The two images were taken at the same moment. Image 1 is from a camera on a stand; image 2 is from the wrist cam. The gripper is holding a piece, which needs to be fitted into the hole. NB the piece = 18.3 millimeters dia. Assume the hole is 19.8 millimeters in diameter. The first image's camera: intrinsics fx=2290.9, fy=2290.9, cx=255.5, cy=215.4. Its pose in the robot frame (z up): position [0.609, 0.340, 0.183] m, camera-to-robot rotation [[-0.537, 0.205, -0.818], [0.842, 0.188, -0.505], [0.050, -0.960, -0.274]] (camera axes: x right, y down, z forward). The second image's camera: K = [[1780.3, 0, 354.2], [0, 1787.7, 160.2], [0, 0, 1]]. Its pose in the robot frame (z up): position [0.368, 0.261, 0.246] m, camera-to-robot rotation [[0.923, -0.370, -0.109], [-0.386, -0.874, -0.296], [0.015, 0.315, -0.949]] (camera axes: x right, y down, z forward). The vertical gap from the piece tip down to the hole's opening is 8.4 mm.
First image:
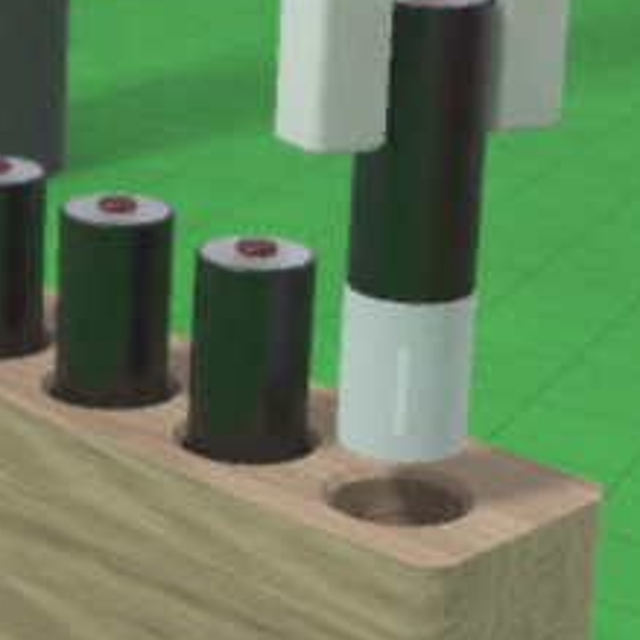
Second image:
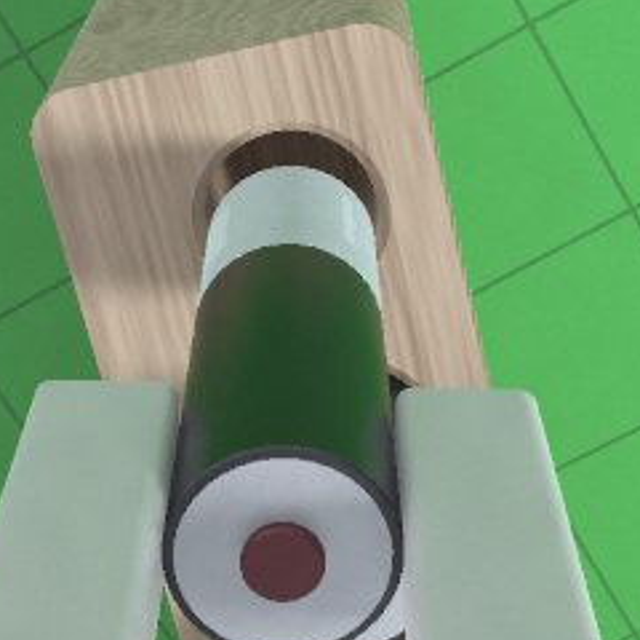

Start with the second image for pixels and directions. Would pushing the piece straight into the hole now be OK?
Yes. It's lined up and straight, so guide it straight in.
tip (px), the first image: (400, 440)
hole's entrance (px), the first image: (397, 495)
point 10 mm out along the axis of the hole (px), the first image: (402, 430)
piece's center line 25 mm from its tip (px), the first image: (411, 274)
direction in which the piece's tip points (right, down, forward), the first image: [-0.04, 0.96, 0.28]
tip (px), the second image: (291, 244)
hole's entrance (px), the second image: (291, 216)
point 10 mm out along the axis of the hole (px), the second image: (289, 248)
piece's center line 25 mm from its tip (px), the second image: (288, 338)
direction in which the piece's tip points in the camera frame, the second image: [-0.02, -0.32, 0.95]
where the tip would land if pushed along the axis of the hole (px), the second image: (292, 217)
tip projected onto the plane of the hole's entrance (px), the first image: (396, 495)
